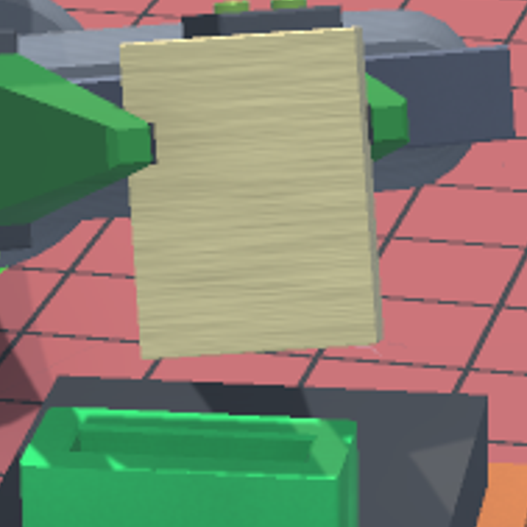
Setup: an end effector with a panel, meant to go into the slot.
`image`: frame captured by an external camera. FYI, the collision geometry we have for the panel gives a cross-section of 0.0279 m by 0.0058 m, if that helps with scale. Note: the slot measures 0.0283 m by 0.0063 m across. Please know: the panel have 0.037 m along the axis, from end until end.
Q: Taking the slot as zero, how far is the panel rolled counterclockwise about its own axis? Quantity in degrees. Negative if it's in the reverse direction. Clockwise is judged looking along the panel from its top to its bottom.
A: +1
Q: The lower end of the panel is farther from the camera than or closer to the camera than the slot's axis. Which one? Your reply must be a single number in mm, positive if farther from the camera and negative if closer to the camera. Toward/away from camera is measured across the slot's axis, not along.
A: -5
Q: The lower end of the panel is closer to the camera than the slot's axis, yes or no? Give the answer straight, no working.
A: yes
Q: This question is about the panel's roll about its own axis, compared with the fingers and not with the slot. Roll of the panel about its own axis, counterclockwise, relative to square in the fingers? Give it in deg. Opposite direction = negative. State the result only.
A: -29
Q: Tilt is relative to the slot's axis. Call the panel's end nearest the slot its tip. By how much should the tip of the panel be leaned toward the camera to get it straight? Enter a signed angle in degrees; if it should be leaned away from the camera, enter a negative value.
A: -20°
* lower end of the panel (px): x=263, y=349
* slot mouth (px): x=190, y=442
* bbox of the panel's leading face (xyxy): [141, 339, 384, 360]
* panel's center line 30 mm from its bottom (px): x=245, y=95
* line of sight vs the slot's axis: 64°
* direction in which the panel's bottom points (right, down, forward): [0.07, 1.00, 0.00]
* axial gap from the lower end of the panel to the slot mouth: 14 mm
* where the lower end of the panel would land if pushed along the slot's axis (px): x=265, y=457
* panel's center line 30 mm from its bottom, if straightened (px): x=257, y=112
